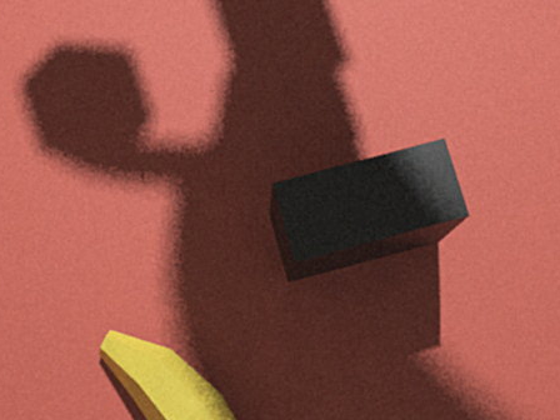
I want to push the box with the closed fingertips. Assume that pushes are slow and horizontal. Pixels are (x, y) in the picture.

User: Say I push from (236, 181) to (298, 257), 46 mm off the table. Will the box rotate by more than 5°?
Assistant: Yes
